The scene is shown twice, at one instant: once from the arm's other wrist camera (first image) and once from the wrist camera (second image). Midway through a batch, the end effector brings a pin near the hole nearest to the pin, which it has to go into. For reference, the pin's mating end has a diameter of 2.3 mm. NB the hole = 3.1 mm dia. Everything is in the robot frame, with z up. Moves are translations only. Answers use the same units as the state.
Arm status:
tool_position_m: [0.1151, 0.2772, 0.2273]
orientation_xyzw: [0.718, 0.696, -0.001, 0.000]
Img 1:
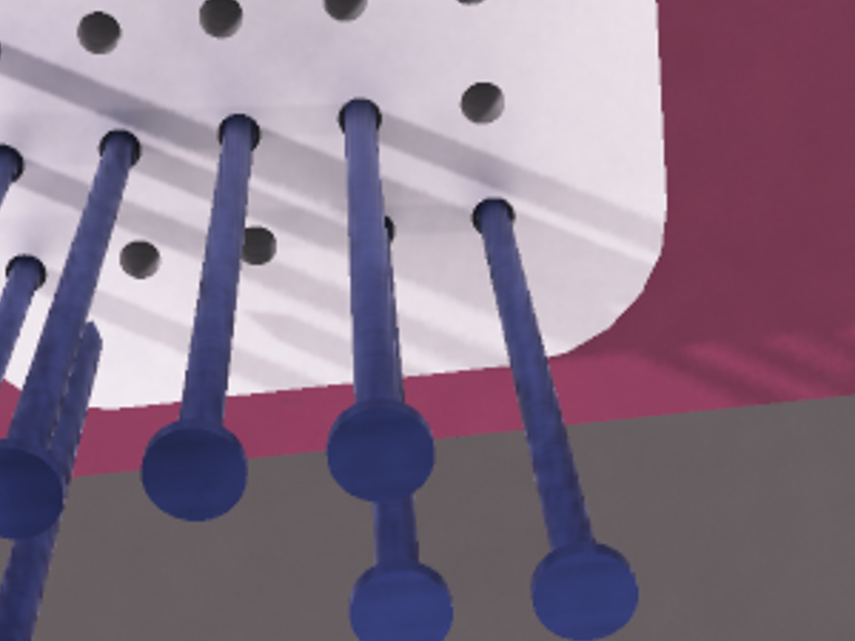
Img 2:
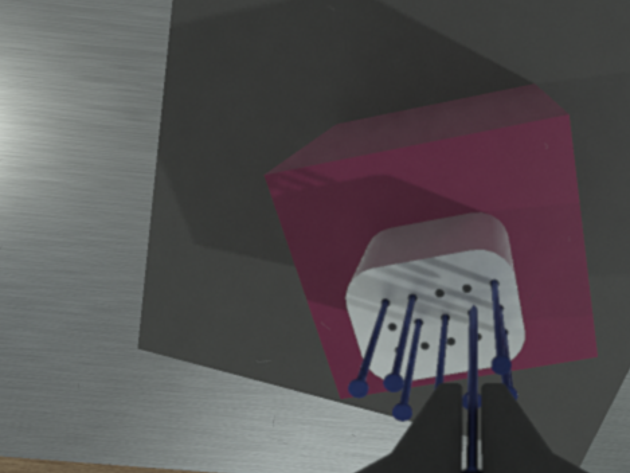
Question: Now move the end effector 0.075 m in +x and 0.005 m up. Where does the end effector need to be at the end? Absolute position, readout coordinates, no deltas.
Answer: [0.1901, 0.2772, 0.2323]
